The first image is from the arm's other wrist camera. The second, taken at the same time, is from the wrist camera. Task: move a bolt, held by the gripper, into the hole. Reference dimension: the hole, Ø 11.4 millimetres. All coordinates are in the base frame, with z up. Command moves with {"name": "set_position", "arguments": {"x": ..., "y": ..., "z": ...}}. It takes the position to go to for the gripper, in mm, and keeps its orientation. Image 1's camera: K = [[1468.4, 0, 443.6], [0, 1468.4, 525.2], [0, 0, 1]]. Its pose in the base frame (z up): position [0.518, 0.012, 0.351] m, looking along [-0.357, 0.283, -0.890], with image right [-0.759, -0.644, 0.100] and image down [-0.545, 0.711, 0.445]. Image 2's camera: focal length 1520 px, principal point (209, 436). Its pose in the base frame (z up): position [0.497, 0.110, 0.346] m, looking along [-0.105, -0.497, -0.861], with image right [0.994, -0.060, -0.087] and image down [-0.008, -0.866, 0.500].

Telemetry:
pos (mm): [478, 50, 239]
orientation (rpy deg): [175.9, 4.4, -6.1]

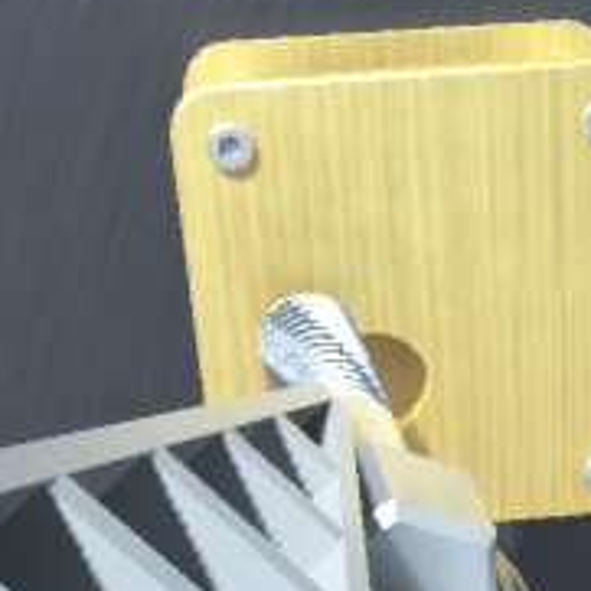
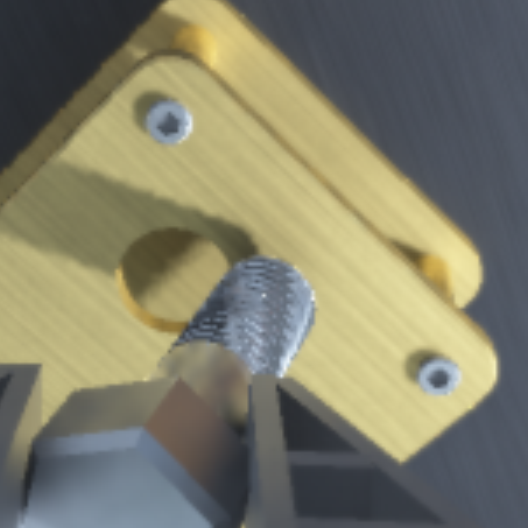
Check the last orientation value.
[175.9, 4.4, -6.1]
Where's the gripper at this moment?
[478, 50, 239]
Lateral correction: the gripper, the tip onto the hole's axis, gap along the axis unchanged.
{"name": "set_position", "arguments": {"x": 469, "y": 51, "z": 239}}
